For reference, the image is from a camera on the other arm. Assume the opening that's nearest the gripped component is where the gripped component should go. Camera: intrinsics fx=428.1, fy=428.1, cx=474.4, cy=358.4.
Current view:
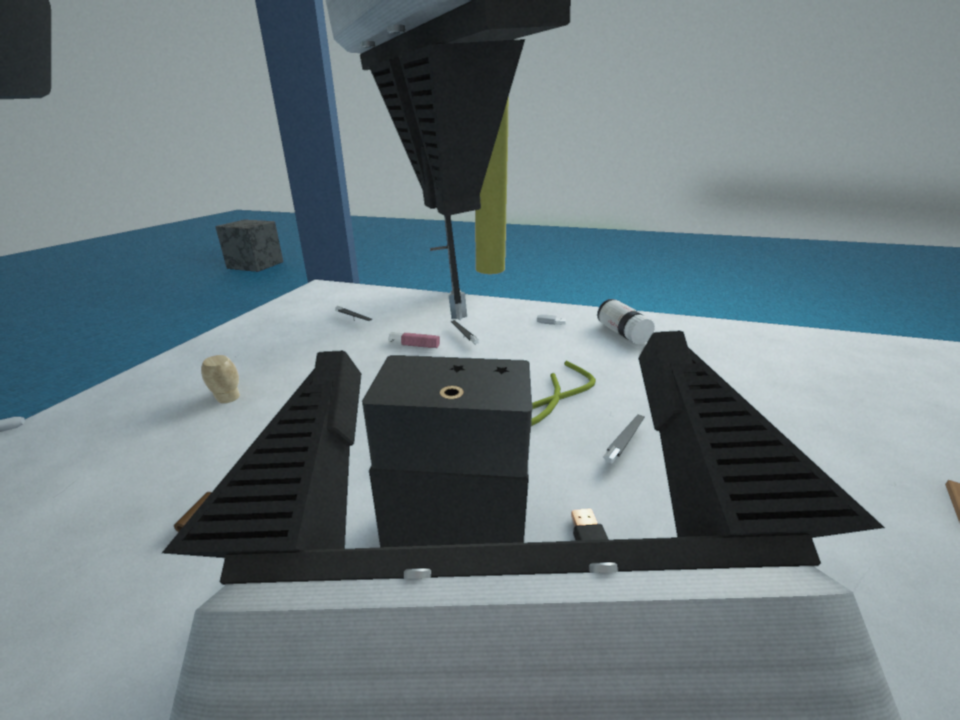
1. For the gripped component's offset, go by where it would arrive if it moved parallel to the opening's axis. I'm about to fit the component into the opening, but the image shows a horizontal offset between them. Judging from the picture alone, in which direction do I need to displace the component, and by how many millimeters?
Left, 1.2 mm.

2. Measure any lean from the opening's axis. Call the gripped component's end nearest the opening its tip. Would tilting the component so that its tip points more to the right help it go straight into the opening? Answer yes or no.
no

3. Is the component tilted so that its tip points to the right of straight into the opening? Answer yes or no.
yes

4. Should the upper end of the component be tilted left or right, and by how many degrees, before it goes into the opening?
Right, 5.0 degrees

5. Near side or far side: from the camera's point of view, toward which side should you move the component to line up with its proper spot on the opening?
Far side

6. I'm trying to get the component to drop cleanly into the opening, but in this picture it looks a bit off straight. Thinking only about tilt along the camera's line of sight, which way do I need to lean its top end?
Away from the camera

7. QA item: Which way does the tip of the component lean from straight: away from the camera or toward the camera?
The tip leans 4.4° away from the camera.

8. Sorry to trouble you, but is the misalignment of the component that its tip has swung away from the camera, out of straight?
Yes
